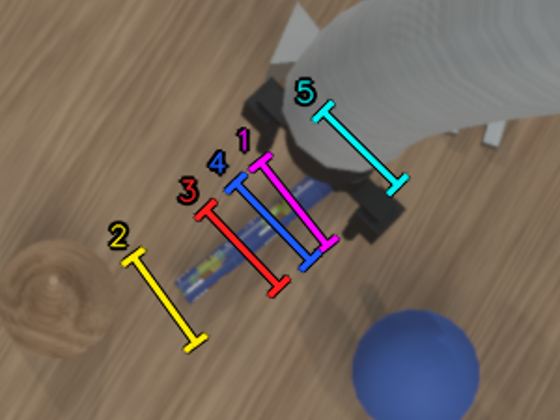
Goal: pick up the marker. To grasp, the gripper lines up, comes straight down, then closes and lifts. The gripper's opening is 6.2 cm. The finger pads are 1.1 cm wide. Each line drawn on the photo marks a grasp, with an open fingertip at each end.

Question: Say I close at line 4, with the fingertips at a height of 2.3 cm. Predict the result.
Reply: The fingers miss it, and close on air.
